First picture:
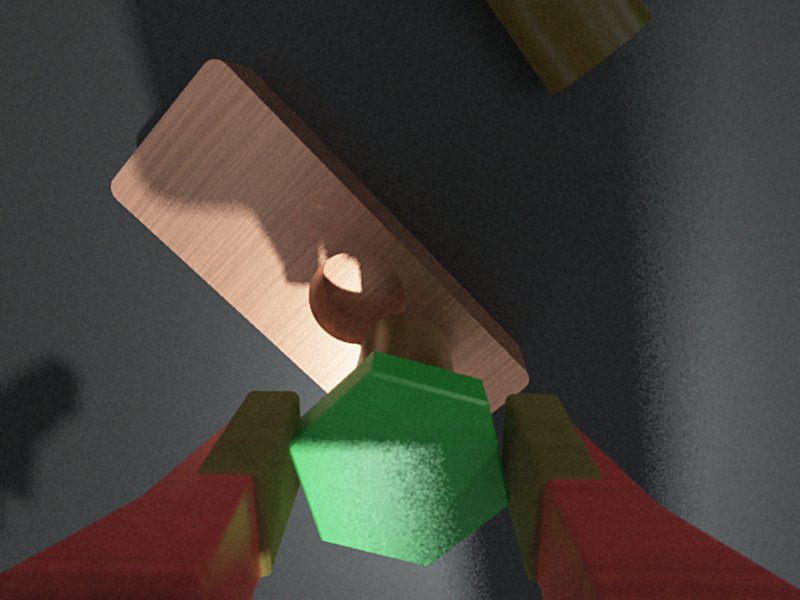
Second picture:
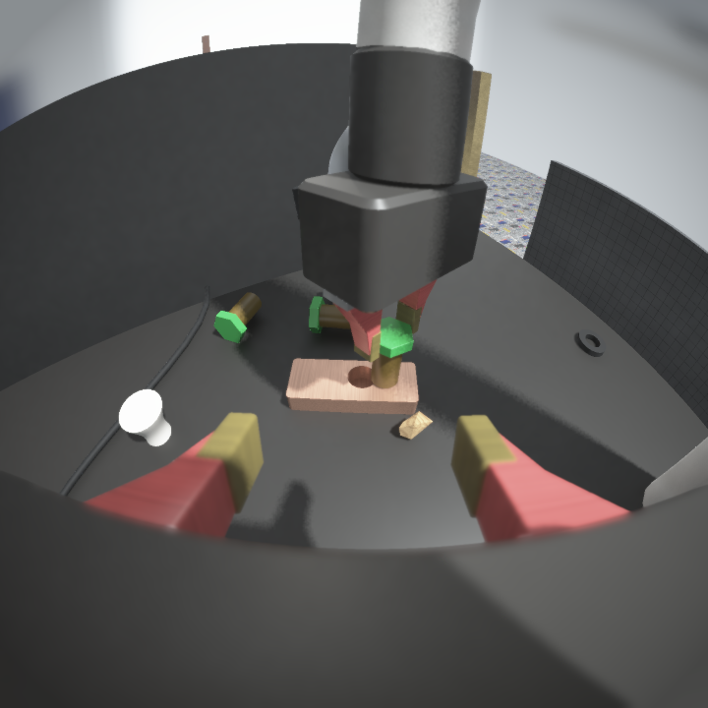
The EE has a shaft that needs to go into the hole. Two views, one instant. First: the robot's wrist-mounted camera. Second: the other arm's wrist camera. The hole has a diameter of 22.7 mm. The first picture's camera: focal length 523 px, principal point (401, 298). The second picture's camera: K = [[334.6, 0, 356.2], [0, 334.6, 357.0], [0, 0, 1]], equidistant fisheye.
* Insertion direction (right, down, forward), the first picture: [0.08, -0.32, 0.94]
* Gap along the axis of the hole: 0.9 mm
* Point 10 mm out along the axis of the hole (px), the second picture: (362, 368)
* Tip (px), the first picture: (405, 356)
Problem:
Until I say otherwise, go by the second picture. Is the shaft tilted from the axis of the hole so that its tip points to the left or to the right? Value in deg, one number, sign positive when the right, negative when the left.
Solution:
0
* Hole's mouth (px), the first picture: (356, 299)
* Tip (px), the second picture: (384, 378)
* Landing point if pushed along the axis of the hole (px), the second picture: (384, 378)
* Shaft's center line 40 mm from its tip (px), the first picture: (401, 452)
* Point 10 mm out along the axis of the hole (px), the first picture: (349, 315)
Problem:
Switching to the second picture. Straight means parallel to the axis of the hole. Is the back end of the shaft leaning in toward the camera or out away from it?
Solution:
away
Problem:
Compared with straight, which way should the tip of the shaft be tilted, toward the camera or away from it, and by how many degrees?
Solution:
Away from the camera, 4°
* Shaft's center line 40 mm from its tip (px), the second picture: (389, 338)
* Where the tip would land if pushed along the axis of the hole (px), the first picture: (405, 354)
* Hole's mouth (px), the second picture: (362, 376)
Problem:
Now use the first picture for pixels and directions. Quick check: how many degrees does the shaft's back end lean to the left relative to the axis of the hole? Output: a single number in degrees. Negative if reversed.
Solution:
-2
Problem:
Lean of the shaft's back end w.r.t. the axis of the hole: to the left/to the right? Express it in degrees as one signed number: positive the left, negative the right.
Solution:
-2
